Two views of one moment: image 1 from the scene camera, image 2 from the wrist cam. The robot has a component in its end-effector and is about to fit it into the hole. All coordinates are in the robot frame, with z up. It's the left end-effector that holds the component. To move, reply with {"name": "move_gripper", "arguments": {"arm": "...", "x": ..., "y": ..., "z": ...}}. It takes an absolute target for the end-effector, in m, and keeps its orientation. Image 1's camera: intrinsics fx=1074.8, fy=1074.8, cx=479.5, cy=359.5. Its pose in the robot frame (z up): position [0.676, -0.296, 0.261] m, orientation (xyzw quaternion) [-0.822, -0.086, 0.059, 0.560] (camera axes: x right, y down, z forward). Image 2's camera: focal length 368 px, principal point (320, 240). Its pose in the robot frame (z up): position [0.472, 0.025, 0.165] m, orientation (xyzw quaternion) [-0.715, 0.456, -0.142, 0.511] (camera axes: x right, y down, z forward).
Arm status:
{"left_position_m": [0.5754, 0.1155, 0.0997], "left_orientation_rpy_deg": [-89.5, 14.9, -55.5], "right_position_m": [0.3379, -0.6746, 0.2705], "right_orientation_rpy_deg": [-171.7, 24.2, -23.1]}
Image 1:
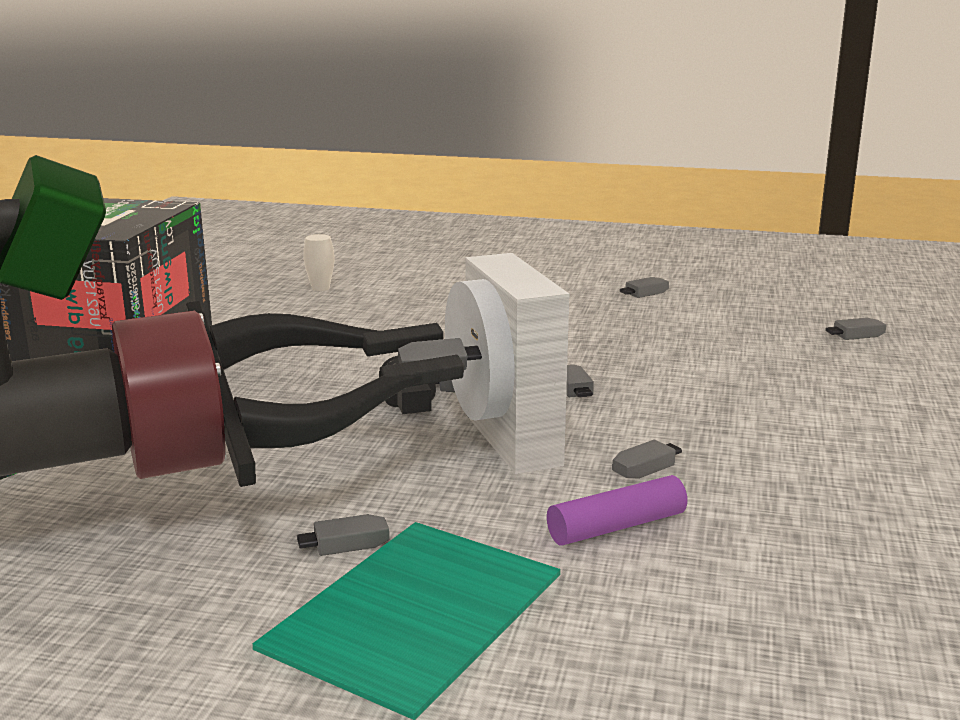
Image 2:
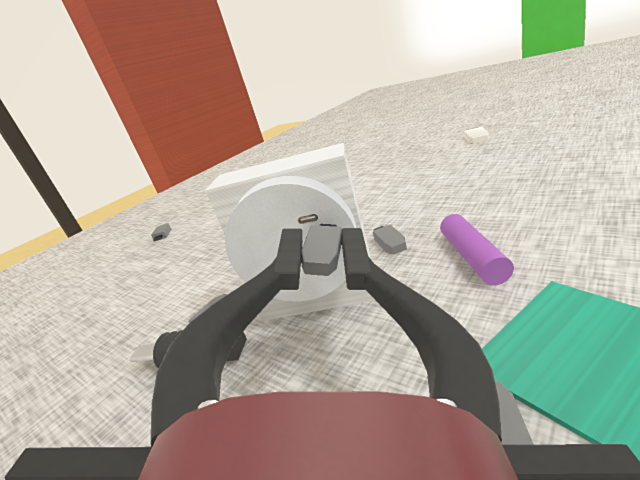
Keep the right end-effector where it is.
{"name": "move_gripper", "arguments": {"arm": "right", "x": 0.3379, "y": -0.6746, "z": 0.2705}}
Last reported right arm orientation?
[-171.7, 24.2, -23.1]
